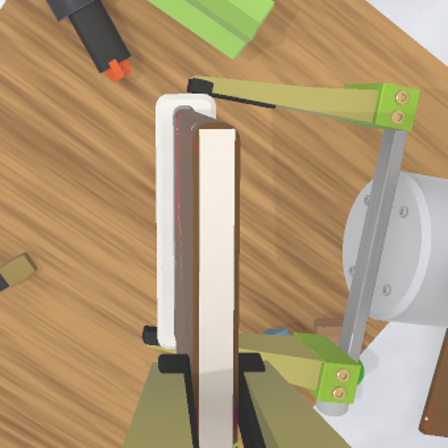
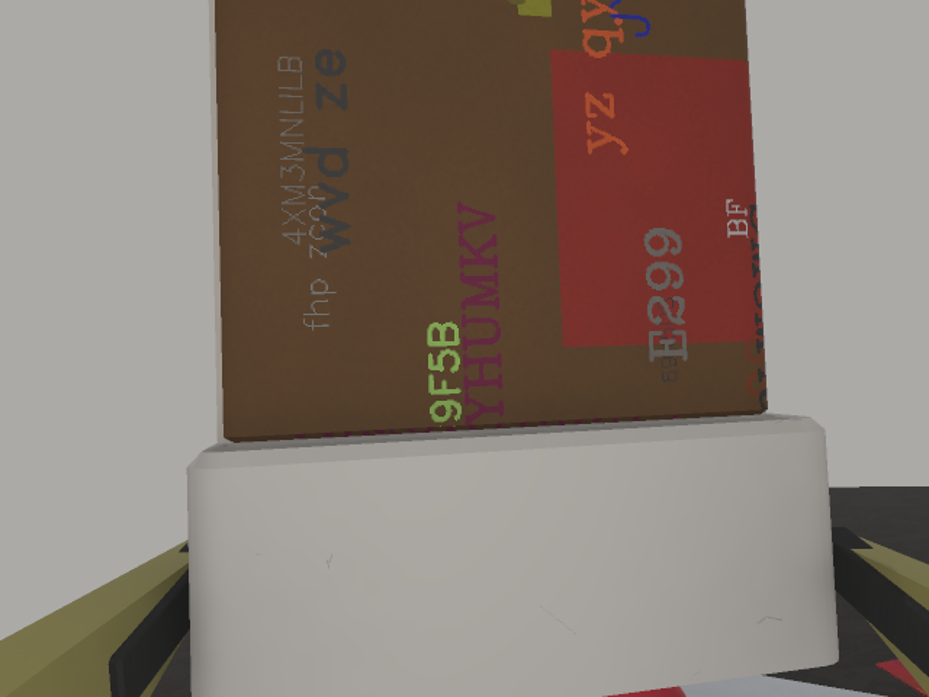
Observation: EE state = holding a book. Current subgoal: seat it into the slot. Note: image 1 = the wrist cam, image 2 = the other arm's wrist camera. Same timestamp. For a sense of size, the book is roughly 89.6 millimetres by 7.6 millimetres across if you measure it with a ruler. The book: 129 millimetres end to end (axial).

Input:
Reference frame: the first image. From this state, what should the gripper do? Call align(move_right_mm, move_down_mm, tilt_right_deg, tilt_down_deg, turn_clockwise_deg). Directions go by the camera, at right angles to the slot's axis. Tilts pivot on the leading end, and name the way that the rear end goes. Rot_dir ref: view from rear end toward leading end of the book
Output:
align(-0.1, -0.9, 0, 0, 0)
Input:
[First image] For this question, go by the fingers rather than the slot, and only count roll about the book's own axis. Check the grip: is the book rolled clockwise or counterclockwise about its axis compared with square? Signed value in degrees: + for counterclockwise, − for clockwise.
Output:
0
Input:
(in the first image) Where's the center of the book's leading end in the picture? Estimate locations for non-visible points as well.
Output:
(184, 229)
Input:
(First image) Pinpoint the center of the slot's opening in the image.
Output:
(184, 226)
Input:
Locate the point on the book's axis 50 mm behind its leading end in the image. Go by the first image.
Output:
(191, 265)
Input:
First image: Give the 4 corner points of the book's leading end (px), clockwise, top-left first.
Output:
(176, 112), (192, 112), (192, 340), (177, 340)
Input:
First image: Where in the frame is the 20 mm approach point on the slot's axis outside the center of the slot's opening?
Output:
(186, 238)
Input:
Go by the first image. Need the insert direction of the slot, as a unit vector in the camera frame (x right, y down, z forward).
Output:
[-0.03, -0.13, 0.99]
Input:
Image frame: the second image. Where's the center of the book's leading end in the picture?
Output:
(512, 426)
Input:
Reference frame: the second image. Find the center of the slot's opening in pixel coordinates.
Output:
(517, 428)
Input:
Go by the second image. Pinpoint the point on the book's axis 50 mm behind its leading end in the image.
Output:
(500, 121)
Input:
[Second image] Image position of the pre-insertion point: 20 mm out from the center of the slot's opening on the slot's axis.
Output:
(512, 305)
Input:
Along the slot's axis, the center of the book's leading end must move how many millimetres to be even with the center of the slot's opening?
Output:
0.5 mm
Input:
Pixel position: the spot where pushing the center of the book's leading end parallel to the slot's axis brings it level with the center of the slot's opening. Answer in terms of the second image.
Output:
(512, 429)
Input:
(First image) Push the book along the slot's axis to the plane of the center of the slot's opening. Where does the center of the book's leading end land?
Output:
(184, 228)
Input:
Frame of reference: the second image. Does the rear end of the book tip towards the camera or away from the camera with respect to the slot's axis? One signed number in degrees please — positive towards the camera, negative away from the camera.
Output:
0
